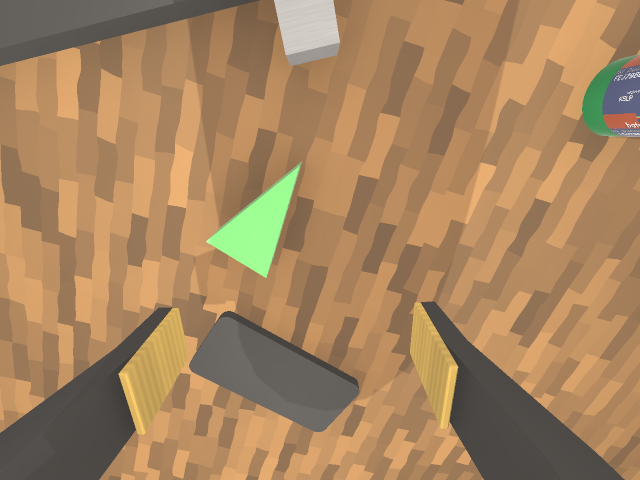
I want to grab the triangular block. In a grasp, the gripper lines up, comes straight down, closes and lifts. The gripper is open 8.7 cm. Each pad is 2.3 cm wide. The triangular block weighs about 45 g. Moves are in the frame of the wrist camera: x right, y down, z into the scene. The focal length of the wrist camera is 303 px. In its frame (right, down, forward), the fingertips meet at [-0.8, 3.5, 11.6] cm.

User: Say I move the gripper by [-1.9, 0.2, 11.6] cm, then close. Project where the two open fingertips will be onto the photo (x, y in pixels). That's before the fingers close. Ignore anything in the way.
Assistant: [226, 288] and [340, 286]

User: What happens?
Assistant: The fingers miss it, and close on air.

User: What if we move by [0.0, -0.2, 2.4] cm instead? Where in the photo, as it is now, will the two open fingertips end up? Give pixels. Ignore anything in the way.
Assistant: [207, 313] and [396, 309]

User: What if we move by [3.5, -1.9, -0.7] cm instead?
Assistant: [272, 286] and [515, 280]

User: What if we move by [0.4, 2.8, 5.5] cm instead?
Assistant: [235, 351] and [389, 348]

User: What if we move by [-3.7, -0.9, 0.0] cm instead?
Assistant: [87, 310] and [313, 305]

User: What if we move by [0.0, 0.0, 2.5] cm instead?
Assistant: [208, 316] and [395, 312]

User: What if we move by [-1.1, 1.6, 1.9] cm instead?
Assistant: [177, 354] and [373, 350]

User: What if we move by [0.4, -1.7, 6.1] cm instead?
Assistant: [238, 271] and [387, 268]

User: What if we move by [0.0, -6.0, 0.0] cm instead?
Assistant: [184, 175] and [412, 169]
